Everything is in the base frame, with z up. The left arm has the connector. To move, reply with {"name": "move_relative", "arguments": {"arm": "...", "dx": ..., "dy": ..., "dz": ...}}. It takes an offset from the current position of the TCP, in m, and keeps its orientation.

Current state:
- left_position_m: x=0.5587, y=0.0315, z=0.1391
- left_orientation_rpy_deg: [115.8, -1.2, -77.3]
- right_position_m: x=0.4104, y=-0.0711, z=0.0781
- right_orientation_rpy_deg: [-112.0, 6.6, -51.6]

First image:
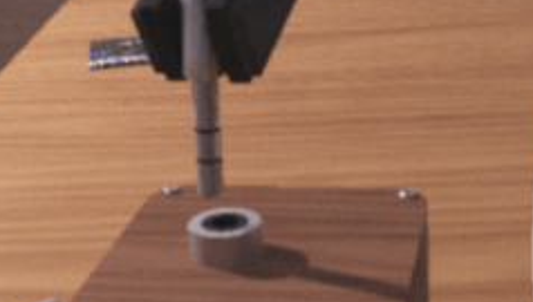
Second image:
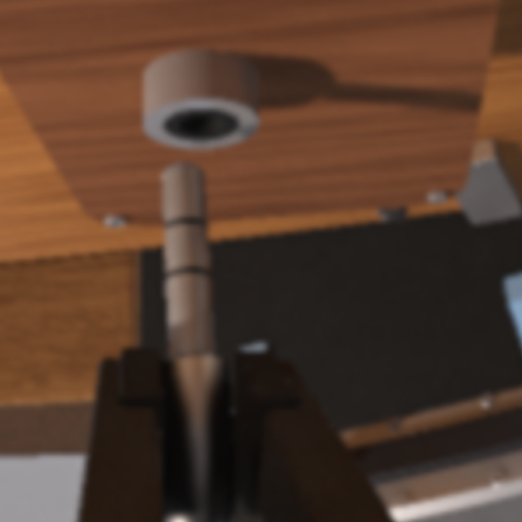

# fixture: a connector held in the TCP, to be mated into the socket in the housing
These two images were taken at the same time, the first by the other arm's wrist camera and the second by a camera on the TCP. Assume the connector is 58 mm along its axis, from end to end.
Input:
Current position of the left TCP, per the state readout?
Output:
x=0.5587, y=0.0315, z=0.1391
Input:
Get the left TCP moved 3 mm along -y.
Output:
{"name": "move_relative", "arguments": {"arm": "left", "dx": 0.0000, "dy": -0.0030, "dz": 0.0000}}
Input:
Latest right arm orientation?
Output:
[-112.0, 6.6, -51.6]
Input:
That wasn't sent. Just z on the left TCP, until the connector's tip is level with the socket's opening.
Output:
{"name": "move_relative", "arguments": {"arm": "left", "dx": 0.0000, "dy": 0.0000, "dz": -0.0070}}
